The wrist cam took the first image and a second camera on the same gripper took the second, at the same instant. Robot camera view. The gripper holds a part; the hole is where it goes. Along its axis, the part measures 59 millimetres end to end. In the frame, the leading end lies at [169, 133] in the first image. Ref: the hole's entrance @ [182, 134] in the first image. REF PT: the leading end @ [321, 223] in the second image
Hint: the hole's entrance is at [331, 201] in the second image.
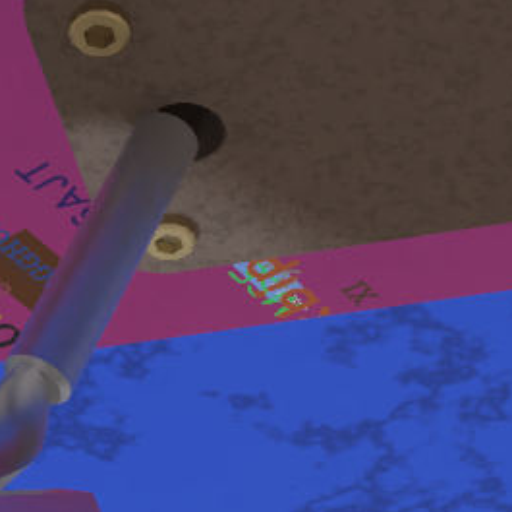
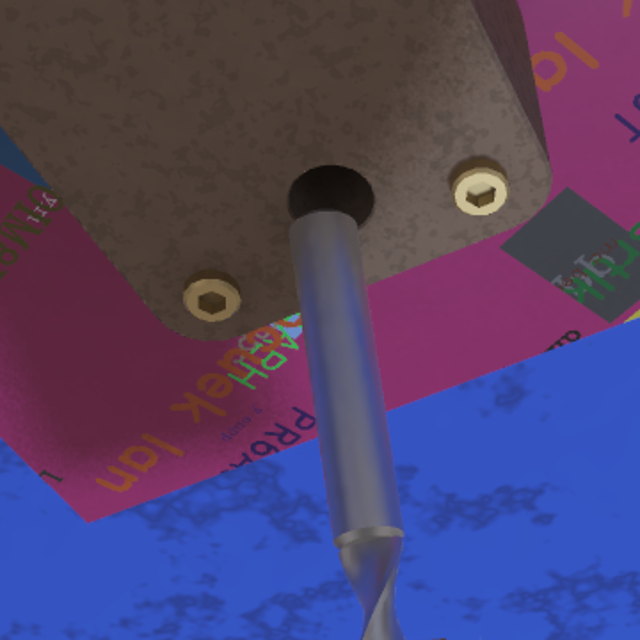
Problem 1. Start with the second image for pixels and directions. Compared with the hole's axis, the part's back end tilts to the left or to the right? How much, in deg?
Right, 4.2°

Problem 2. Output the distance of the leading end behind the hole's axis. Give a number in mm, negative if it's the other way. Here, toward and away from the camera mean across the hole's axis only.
+1

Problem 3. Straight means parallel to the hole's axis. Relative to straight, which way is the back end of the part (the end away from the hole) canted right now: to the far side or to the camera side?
Far side
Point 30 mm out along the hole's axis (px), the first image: [182, 447]
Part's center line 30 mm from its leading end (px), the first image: [12, 424]
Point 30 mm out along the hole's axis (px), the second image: [352, 497]
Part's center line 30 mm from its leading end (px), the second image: [377, 593]
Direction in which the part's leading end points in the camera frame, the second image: [-0.16, -0.96, 0.24]
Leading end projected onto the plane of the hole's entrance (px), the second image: [321, 215]
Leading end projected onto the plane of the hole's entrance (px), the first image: [169, 124]
